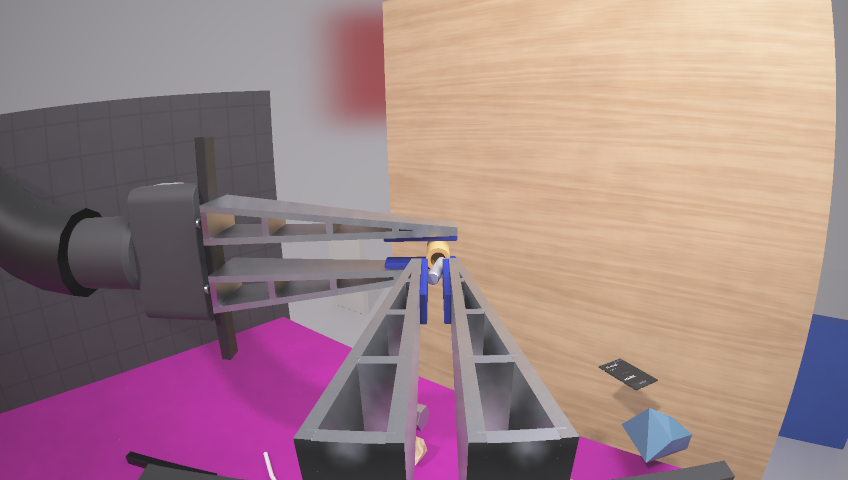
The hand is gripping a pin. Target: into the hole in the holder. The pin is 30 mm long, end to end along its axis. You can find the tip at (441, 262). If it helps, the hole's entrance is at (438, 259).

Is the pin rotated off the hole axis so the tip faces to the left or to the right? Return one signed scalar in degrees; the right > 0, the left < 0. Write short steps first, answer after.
Tip at (441, 262)
30 mm back along its center line: (432, 278)
If it were straight, that would be at (443, 284)
The difference has a component of 10.2 px to the left
At about 2.66 px/mm, that's 10.2 / 2.66 = 3.8 mm
Its back end leans asin(3.8 / 30) = 7° that way, so its tip points to the right
So: 7
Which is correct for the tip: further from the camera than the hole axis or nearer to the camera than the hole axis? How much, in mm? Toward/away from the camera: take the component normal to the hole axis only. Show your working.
Tip at (441, 262), hole at (438, 259)
Gap along the axis ≈ 2.9 mm
Pushed straight in, it lands at (441, 260)
Its miss has a component of 1.0 px further from the camera
Scale that way ≈ 2.18 px/mm
Offset = 1.0 / 2.18 = 0.5 mm
So: further, 0.5 mm
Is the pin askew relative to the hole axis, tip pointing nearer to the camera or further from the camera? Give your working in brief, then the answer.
Tip at (441, 262)
30 mm back along its center line: (432, 278)
If it were straight, that would be at (443, 284)
The difference has a component of 6.6 px nearer to the camera
At about 2.52 px/mm, that's 6.6 / 2.52 = 2.6 mm
Its back end leans asin(2.6 / 30) = 5° that way, so its tip points further from the camera
So: further
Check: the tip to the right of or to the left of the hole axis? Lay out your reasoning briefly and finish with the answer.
Tip at (441, 262), hole at (438, 259)
Gap along the axis ≈ 2.9 mm
Pushed straight in, it lands at (441, 260)
Its miss has a component of 3.6 px to the right
Scale that way ≈ 2.27 px/mm
Offset = 3.6 / 2.27 = 1.6 mm
So: right
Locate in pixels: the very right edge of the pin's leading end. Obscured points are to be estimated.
(447, 262)
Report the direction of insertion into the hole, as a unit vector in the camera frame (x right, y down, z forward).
[0.02, -0.24, 0.97]
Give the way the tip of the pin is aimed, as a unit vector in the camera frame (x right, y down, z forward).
[0.15, -0.16, 0.98]
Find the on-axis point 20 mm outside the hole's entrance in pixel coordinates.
(438, 273)
